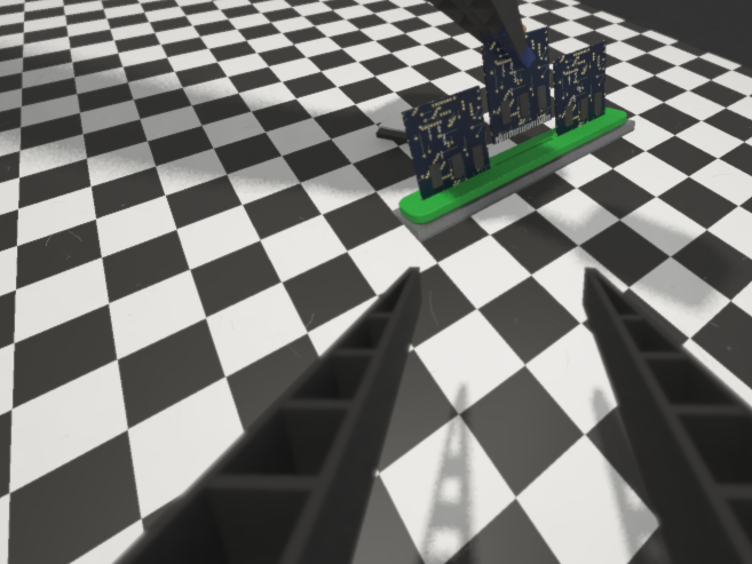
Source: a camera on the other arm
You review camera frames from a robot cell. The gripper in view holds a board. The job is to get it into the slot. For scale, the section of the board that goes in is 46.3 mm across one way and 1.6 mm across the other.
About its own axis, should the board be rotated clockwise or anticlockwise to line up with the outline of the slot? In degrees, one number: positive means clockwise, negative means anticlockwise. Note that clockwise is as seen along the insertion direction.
0

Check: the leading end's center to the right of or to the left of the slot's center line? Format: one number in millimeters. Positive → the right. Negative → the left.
0

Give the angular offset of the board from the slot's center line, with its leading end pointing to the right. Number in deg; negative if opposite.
0

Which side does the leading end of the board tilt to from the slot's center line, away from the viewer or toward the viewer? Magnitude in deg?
0 degrees
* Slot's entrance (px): (524, 151)
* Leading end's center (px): (523, 131)
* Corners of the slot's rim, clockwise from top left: (493, 164), (550, 137), (553, 138), (496, 165)
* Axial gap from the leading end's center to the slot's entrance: 13 mm
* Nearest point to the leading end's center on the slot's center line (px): (523, 131)
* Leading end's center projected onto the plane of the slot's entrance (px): (524, 151)
